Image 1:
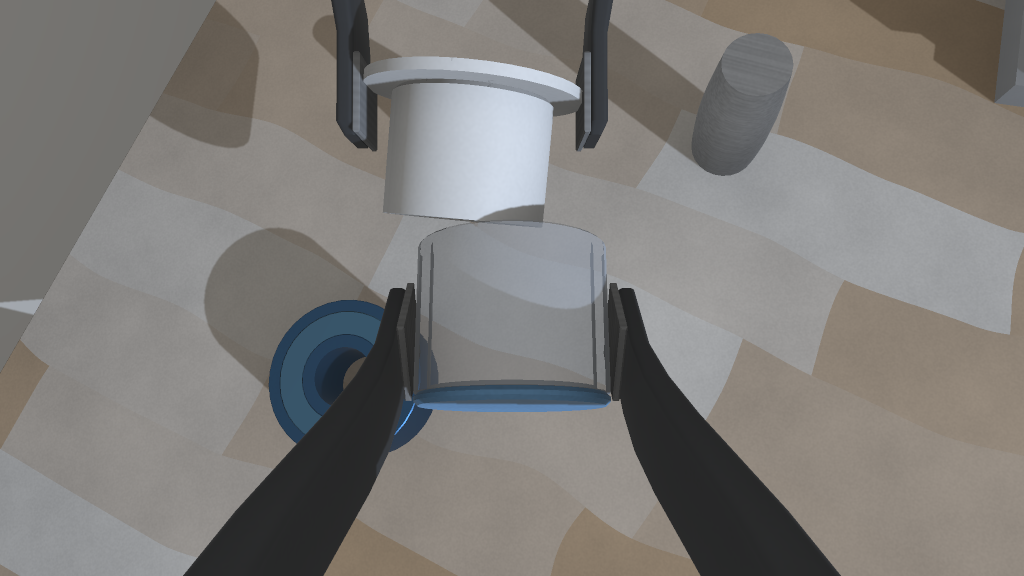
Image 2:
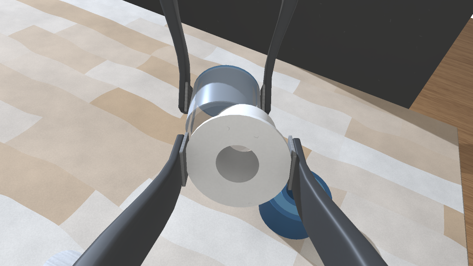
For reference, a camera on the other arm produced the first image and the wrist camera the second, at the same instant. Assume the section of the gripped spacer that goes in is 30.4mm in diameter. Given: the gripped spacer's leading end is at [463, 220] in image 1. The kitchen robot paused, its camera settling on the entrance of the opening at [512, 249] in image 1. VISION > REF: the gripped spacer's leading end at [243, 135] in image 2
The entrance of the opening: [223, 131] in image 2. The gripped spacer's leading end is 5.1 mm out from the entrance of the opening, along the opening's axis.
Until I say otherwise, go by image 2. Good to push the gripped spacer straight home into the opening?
No. Tilt the gripped spacer's tail end 5.7 degrees right and 18.2 degrees away from the camera, pivoting on its leading end. Move the gripped spacer 9.2 mm left and 2.9 mm away from the camera. Then guide it straight in.
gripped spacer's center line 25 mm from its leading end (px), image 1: [474, 87]
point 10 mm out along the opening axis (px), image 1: [512, 201]
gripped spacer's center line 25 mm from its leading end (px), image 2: [237, 164]
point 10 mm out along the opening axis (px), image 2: [222, 146]
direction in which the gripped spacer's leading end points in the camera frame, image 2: [0.11, -0.43, 0.90]
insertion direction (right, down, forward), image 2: [0.03, -0.70, 0.72]
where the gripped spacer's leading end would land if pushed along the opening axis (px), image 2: [243, 127]
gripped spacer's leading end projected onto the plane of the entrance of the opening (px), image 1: [462, 245]
